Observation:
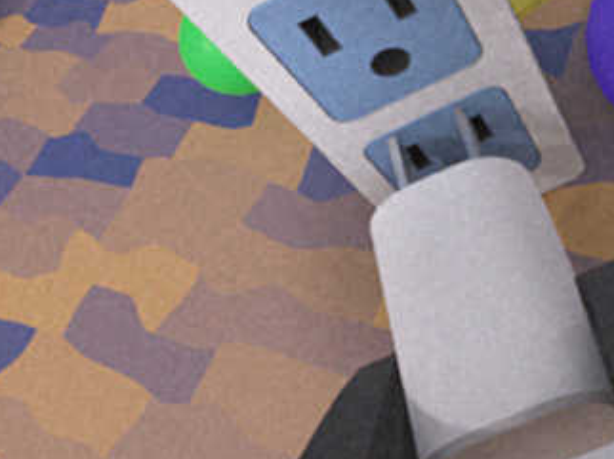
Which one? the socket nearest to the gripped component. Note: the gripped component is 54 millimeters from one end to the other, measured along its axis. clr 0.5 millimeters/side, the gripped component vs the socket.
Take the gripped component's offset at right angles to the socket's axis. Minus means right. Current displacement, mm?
2.6 mm
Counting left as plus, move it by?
-2.6 mm
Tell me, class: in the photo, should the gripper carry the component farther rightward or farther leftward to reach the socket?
It should carry it farther rightward.
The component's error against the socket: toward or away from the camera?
Toward
